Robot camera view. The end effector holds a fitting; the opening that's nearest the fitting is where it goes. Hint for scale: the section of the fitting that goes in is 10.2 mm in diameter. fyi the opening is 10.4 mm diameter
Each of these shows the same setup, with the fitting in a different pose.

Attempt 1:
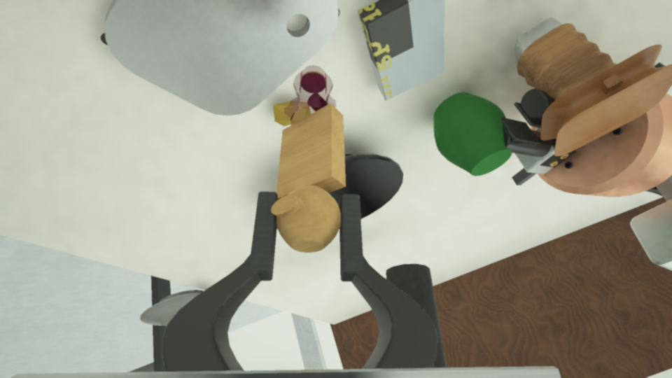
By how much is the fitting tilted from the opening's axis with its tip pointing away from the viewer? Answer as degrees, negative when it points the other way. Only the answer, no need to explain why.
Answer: +5
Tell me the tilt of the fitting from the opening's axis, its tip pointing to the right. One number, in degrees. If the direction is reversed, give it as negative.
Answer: +17
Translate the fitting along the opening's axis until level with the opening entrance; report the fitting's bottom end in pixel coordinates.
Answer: (295, 33)

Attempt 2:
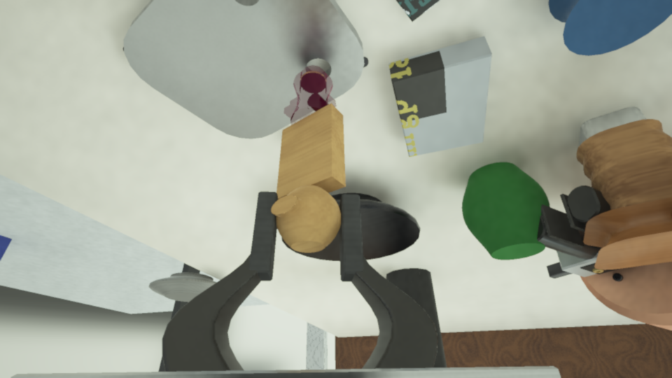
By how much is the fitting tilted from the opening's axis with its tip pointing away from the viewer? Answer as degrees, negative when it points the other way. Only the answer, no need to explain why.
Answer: 0
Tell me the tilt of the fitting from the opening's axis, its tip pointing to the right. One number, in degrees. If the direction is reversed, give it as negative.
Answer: 0
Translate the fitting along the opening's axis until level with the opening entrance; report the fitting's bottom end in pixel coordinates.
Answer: (313, 69)

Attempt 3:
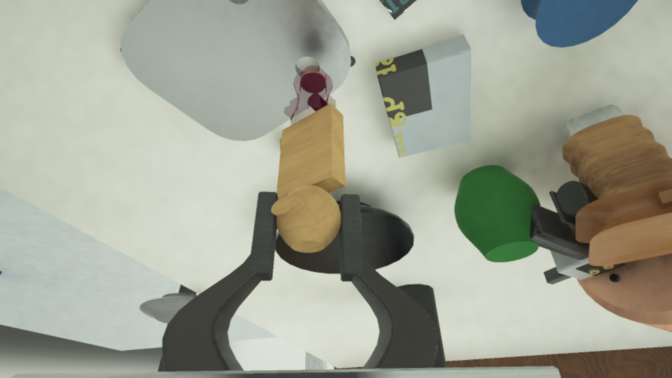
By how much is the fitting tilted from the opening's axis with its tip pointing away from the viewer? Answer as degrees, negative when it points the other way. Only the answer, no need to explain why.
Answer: -5
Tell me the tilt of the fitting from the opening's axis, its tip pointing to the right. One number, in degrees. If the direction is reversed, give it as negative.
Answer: 0
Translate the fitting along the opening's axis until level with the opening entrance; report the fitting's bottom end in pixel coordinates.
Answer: (313, 61)

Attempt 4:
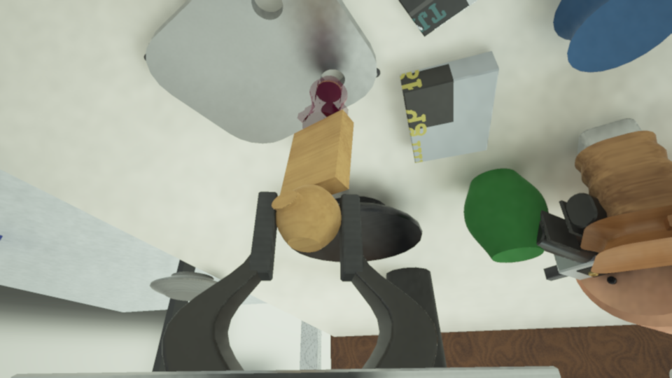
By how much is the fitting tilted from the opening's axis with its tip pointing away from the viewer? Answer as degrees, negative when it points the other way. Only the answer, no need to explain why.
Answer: +5
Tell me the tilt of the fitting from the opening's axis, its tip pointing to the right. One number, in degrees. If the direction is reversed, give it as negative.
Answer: +6
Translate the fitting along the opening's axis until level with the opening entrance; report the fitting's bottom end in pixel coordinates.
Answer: (329, 77)

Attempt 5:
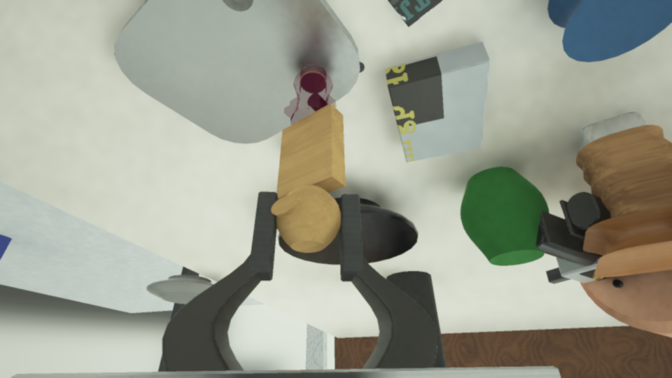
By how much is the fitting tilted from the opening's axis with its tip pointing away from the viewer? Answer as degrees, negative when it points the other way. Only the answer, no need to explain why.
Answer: 0
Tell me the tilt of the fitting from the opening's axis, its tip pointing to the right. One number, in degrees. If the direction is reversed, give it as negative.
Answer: 0
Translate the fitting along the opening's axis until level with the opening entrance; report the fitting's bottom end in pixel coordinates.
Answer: (313, 75)
